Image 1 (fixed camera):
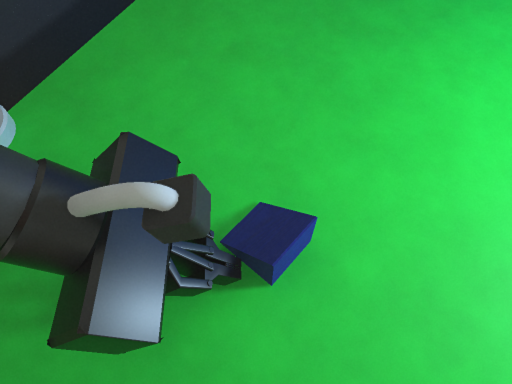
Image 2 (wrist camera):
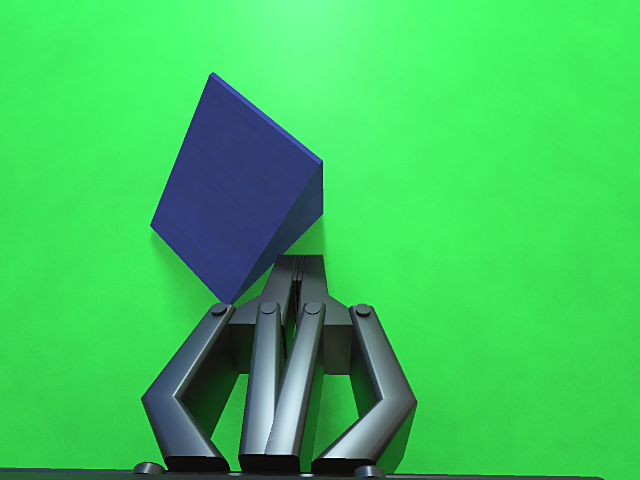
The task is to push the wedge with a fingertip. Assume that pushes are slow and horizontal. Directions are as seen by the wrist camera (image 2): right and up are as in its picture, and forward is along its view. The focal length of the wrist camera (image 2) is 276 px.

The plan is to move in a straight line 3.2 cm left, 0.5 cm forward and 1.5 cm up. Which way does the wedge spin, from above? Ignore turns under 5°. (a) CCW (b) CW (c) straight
b

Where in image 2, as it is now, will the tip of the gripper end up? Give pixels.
(233, 242)

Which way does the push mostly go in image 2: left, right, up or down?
left

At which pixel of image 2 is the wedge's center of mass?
(243, 193)
